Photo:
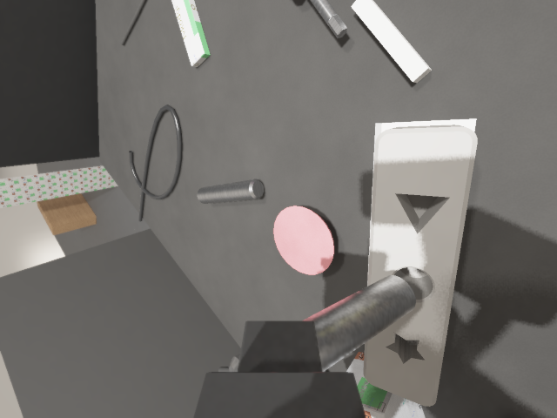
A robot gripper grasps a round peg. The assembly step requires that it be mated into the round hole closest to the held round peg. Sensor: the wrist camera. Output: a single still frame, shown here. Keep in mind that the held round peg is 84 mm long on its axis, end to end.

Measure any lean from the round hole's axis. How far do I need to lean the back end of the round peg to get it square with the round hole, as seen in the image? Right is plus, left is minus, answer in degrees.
28°
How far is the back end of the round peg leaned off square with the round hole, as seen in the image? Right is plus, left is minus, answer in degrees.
-28°
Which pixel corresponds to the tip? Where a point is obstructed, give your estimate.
[400, 292]
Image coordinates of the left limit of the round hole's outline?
[392, 280]
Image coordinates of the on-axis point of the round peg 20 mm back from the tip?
[372, 308]
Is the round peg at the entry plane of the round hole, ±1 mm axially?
no
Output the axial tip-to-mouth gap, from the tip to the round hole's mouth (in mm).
10.5
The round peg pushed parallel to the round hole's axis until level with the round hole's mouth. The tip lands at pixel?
[402, 280]
